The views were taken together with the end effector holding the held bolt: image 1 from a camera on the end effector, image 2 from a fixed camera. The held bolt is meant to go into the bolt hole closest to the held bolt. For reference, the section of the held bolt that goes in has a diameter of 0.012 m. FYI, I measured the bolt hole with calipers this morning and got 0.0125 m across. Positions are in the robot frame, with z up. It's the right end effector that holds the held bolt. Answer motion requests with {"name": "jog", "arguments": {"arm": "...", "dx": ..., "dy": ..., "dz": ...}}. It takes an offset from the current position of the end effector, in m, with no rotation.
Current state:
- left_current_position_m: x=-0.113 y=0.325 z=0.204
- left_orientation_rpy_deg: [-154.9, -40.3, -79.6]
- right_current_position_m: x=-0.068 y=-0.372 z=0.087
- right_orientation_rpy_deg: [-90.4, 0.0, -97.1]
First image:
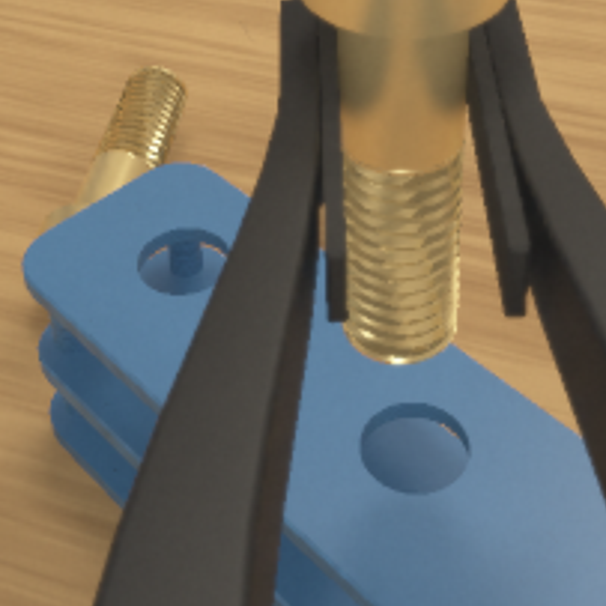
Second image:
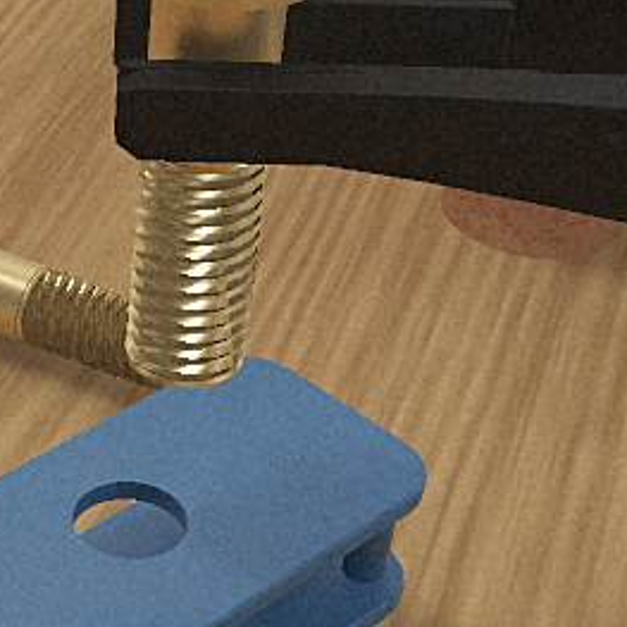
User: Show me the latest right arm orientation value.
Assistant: [-90.4, 0.0, -97.1]
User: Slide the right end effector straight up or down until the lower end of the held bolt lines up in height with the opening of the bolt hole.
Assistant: {"name": "jog", "arguments": {"arm": "right", "dx": 0.000, "dy": 0.000, "dz": -0.024}}
